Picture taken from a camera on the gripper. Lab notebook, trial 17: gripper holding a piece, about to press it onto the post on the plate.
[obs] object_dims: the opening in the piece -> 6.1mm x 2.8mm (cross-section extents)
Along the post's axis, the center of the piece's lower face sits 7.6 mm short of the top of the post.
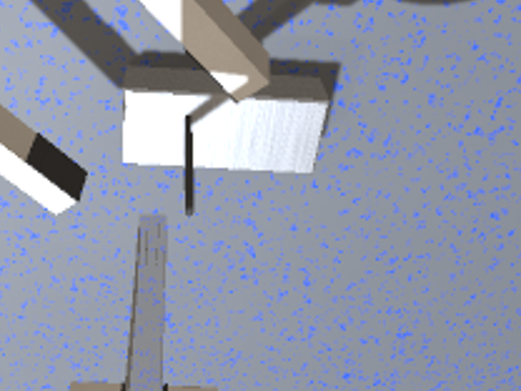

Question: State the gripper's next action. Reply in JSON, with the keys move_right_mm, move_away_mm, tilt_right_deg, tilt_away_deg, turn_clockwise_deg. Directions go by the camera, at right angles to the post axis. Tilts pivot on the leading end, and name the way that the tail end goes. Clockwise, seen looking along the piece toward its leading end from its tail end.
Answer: {"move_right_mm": 9.5, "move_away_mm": -0.4, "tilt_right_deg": 0, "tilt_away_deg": 0, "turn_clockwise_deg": 3}
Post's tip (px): (189, 209)
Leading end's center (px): (153, 228)
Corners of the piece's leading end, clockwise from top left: (139, 212), (166, 213), (166, 243), (140, 243)
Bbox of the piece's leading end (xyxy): [139, 212, 166, 243]
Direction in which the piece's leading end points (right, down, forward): [0.00, -0.55, 0.83]
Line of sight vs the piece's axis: 40°
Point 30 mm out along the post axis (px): (191, 291)
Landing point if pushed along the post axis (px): (154, 210)
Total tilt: 0°
